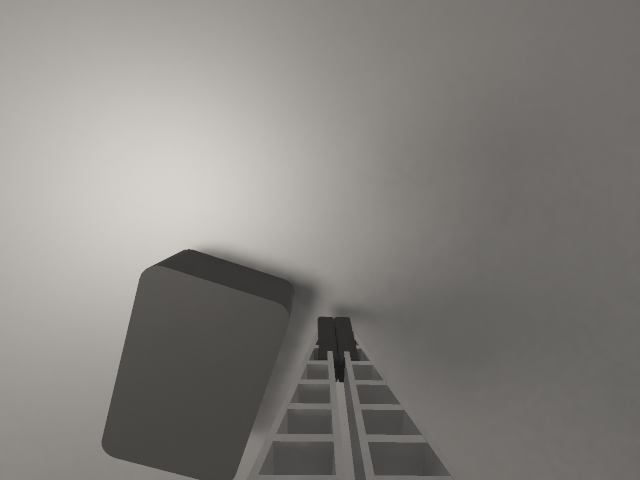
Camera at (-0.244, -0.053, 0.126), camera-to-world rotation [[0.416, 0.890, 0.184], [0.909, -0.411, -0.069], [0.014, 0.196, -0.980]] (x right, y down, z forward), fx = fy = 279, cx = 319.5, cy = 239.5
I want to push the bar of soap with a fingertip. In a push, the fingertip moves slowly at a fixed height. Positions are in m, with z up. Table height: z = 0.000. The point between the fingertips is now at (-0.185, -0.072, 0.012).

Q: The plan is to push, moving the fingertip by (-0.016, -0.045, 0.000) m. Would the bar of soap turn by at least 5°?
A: Yes.
